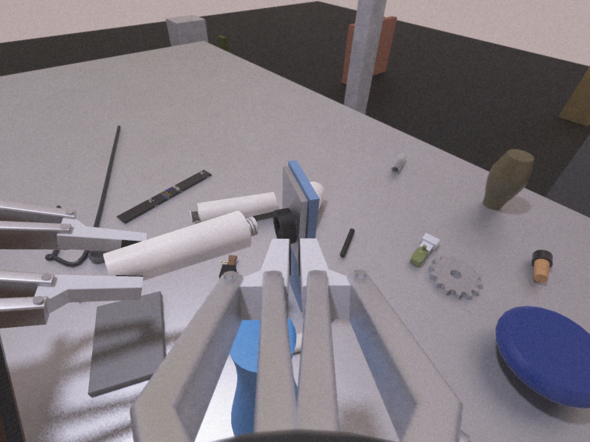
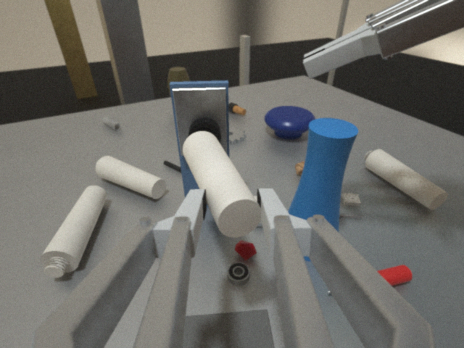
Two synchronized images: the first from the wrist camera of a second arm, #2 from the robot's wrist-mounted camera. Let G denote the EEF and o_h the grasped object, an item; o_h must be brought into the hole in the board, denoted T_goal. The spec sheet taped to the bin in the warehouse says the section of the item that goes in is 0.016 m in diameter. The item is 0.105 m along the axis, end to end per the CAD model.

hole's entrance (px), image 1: (277, 228)
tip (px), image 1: (254, 225)
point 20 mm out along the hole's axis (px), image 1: (253, 233)
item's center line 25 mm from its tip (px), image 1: (225, 234)
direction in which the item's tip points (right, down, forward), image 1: [0.84, -0.28, 0.47]
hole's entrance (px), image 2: (204, 137)
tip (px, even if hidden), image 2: (198, 144)
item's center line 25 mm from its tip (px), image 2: (205, 156)
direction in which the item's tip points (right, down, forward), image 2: [-0.31, -0.46, 0.83]
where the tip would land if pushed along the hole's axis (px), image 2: (199, 134)
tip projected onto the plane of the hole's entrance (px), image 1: (276, 221)
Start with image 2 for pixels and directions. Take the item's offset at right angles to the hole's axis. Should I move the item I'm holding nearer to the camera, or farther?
I should move it farther.
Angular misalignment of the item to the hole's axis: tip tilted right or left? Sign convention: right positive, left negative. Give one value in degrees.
-13.6
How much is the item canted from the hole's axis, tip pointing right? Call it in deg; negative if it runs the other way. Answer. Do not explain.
-13.6
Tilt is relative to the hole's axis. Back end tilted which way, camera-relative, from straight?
Toward the camera.
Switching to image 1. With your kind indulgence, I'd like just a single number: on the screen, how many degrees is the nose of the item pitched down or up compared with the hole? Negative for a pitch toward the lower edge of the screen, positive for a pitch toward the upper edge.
+6.2°
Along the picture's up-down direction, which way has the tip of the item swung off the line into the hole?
Upward
